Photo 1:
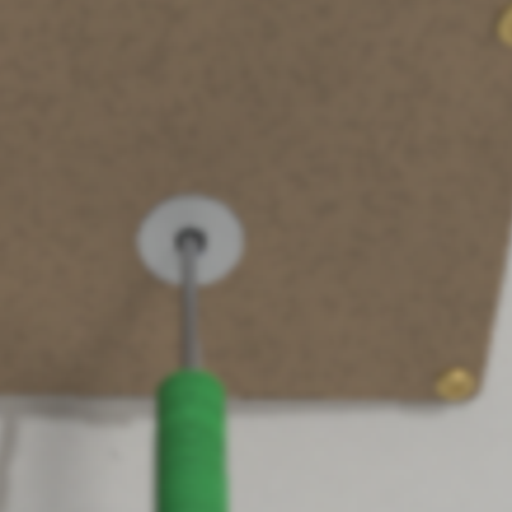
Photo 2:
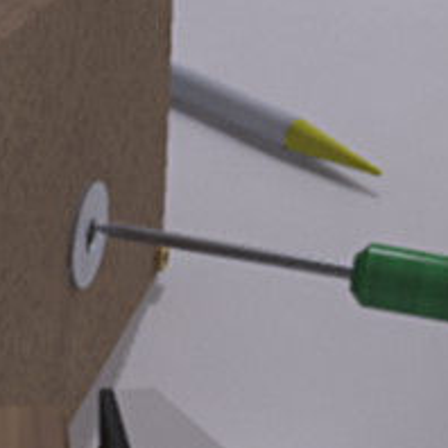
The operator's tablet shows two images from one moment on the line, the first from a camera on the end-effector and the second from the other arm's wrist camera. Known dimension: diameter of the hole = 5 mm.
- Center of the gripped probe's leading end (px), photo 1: [189, 234]
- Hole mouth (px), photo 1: [190, 242]
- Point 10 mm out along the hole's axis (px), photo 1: [191, 278]
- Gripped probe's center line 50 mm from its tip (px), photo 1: [190, 445]
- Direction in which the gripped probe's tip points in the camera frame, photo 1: [0.02, -0.61, 0.79]
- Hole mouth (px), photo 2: [91, 235]
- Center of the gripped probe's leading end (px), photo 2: [92, 227]
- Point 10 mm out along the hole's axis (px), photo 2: [157, 246]
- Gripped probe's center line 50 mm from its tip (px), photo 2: [434, 287]
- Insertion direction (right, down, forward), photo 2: [-0.93, -0.17, 0.33]
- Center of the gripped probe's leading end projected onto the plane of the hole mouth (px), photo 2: [91, 226]
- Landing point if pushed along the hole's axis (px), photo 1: [189, 233]
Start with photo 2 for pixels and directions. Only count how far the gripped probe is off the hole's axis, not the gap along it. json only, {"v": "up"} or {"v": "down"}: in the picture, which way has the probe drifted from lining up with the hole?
{"v": "up"}
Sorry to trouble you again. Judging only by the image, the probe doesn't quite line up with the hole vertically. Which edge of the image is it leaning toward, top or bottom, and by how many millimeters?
Top, 1.2 mm
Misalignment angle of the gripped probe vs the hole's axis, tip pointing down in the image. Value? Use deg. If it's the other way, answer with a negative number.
0
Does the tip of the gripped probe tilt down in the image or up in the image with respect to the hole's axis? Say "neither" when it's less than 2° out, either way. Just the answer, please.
neither
